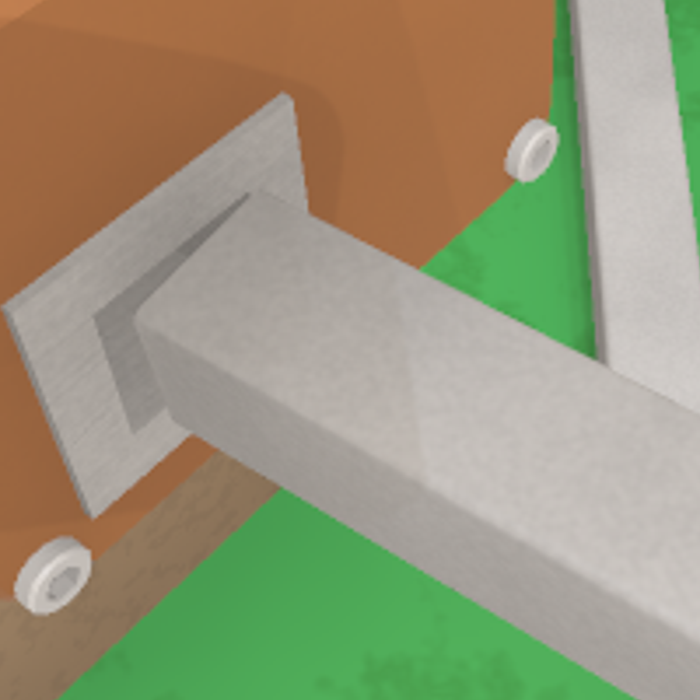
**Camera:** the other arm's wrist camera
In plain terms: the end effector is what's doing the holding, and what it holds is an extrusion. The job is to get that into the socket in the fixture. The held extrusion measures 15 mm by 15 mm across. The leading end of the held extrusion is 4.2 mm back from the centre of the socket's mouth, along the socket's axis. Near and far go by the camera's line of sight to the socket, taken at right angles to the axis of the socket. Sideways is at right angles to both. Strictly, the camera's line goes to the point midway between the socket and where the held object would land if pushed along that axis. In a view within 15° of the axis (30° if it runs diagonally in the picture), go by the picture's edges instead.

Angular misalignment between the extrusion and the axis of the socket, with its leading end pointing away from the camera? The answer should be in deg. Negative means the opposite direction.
-0.8
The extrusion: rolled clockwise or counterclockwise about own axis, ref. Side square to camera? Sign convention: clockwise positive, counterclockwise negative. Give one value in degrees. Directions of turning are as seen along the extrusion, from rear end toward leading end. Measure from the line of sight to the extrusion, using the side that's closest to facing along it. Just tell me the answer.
+25.6
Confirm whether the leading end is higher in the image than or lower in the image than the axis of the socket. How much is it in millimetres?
Higher, 1.8 mm
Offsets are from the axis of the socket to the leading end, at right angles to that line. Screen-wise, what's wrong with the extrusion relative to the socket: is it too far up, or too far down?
It's too far up on the screen.
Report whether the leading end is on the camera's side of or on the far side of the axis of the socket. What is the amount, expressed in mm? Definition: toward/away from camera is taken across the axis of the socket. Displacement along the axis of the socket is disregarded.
Camera's side, 4.0 mm
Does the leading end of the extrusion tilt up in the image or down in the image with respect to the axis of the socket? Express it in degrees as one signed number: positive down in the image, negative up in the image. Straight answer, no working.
+5.4
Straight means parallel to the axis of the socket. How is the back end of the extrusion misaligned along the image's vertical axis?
Tilted up
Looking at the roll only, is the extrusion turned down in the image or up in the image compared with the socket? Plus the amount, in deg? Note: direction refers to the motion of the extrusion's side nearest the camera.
Down, 2.6 deg
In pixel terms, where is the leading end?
(218, 308)
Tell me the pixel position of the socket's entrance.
(189, 315)
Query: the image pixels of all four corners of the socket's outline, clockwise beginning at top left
(92, 314), (248, 190), (272, 316), (133, 436)
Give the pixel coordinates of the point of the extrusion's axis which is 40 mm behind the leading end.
(657, 552)
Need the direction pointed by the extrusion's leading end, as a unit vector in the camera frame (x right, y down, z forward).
[-0.83, -0.42, 0.35]
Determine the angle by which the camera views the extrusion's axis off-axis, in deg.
59.3 deg
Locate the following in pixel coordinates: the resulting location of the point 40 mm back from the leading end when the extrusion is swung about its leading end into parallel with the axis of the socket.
(627, 598)
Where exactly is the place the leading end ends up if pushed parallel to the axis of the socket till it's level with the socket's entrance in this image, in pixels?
(181, 281)
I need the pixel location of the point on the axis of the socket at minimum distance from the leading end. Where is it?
(226, 341)
